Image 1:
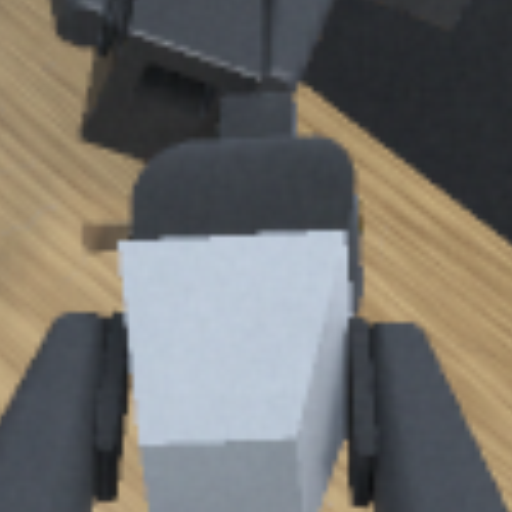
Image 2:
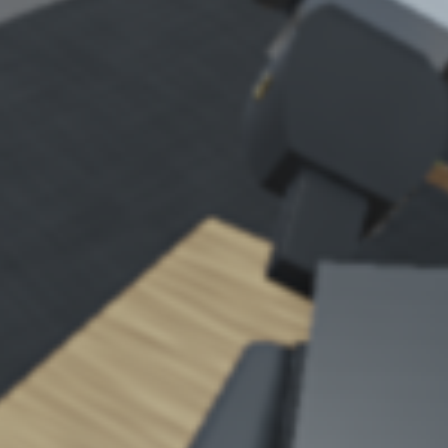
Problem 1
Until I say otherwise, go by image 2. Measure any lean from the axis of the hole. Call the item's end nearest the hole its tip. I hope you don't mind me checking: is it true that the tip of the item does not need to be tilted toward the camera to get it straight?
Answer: No
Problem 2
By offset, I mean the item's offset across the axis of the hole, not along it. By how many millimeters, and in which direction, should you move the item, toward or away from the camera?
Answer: 2 mm away from the camera
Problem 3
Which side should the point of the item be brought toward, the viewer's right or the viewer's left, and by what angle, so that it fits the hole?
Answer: The viewer's right, 4.9°
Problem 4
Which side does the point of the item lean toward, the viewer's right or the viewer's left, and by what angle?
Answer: The viewer's left, 4.9°
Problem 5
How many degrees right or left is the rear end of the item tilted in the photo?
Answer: 4.9° right.
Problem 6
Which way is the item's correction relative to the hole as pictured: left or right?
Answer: Right
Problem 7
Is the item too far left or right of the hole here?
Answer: left
